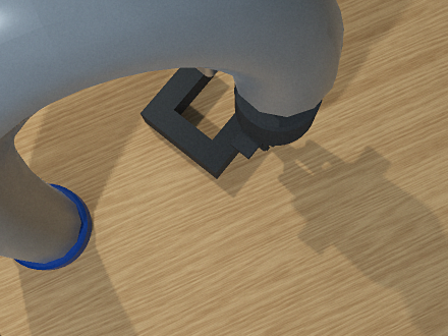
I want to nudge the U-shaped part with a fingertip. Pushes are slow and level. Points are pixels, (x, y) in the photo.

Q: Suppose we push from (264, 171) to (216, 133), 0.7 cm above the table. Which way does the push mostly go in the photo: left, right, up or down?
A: left

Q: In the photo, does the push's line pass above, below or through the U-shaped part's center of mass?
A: Through it

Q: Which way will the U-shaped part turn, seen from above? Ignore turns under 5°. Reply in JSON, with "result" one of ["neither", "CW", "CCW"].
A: {"result": "neither"}
